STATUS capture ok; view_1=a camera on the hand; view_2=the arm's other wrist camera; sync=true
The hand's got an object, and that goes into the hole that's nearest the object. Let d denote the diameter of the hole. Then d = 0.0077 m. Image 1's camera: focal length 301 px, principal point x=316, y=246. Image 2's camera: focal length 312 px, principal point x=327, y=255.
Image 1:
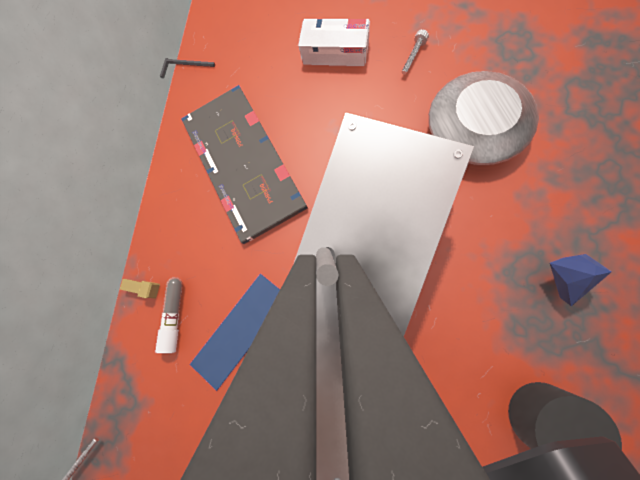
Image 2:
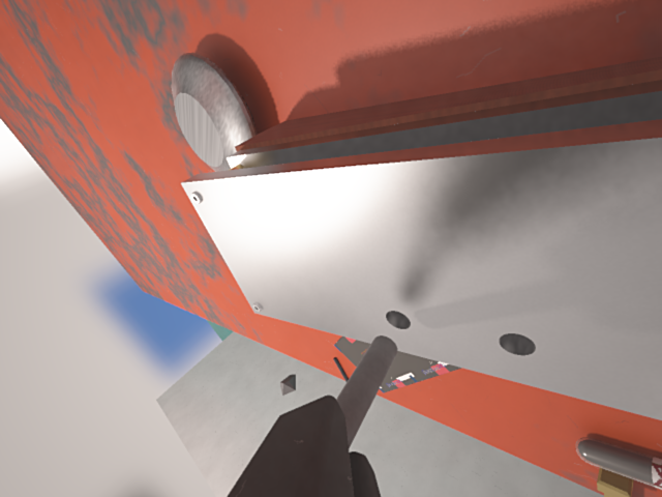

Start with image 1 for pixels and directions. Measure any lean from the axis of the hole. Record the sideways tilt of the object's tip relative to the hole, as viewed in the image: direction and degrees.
Left, 12°

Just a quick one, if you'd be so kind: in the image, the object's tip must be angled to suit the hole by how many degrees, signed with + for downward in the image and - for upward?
+8°

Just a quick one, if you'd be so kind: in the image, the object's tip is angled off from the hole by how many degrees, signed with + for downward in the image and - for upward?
-8°
